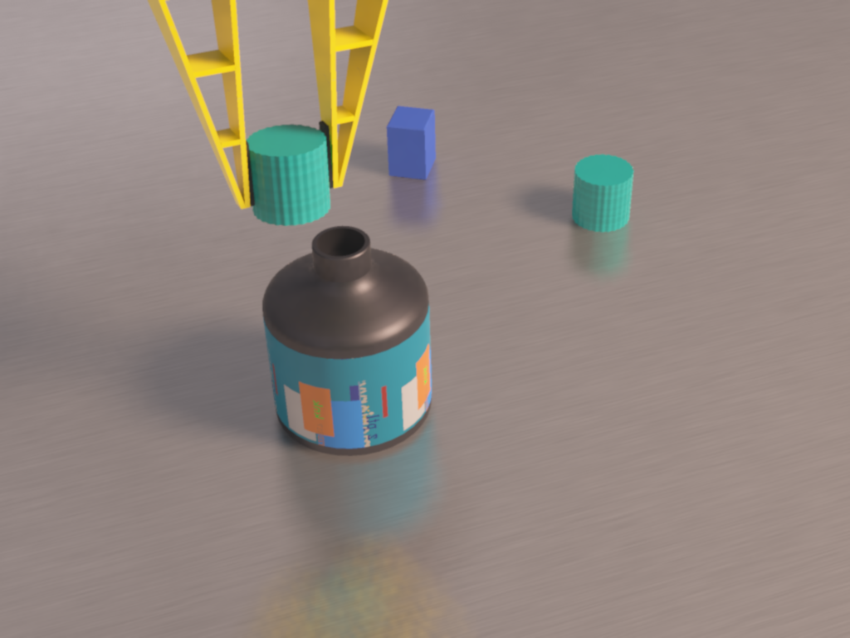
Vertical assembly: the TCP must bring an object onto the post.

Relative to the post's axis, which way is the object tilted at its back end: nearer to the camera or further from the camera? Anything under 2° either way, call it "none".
Further
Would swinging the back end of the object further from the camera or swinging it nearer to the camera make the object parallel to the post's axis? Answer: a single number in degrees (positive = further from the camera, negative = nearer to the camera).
-7
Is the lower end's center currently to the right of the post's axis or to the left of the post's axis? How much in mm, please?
16.0 mm left
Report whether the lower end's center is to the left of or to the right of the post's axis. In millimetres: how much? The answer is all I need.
16.0 mm left
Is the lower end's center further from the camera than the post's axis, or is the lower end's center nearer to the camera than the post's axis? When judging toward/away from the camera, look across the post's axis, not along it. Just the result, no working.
Nearer
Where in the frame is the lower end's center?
(291, 208)
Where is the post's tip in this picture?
(340, 241)
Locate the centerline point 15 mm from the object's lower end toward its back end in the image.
(288, 168)
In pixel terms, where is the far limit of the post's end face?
(339, 225)
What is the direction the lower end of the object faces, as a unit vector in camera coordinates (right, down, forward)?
[0.02, 0.85, 0.52]
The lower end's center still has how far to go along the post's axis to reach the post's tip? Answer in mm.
17.9 mm
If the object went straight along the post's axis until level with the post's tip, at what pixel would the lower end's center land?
(296, 250)
